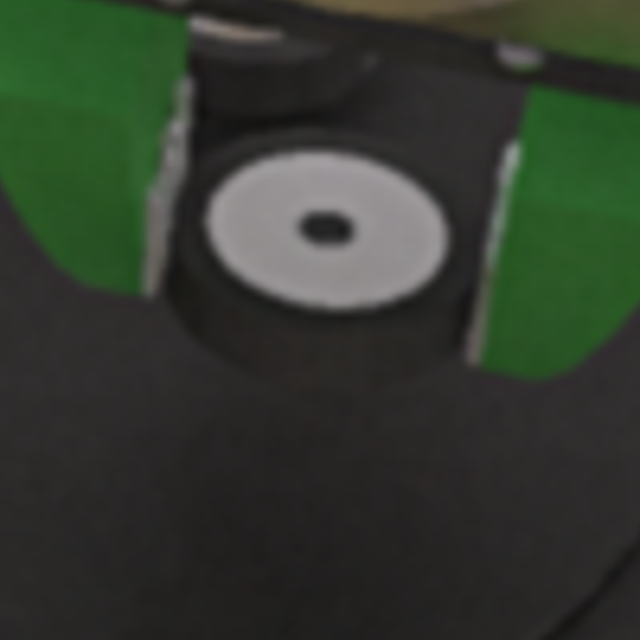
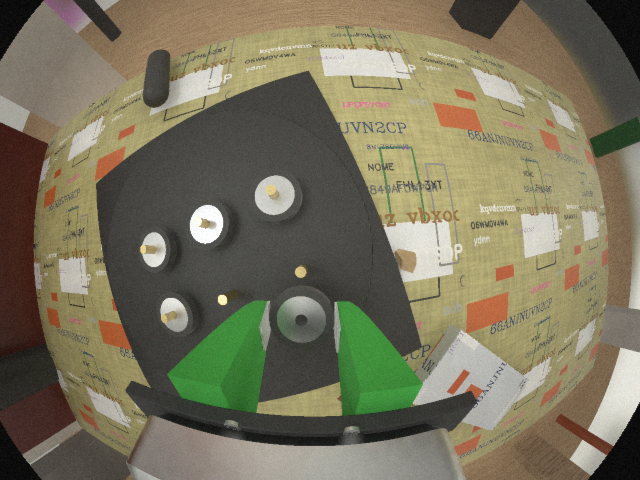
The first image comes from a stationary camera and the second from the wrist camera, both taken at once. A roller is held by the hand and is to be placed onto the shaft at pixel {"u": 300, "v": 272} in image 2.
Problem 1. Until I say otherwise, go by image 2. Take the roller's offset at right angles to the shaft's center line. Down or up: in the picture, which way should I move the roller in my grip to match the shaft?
up
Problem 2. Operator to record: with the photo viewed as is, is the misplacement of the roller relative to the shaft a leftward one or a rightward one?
Rightward
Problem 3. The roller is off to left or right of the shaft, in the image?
Right
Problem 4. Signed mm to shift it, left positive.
1.2 mm
